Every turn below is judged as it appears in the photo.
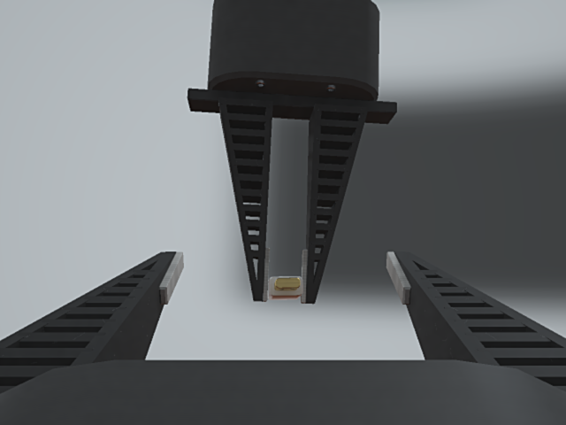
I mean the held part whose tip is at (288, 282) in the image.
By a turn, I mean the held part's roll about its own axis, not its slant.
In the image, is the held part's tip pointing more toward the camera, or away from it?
Toward

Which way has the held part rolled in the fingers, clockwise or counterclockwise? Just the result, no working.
Counterclockwise
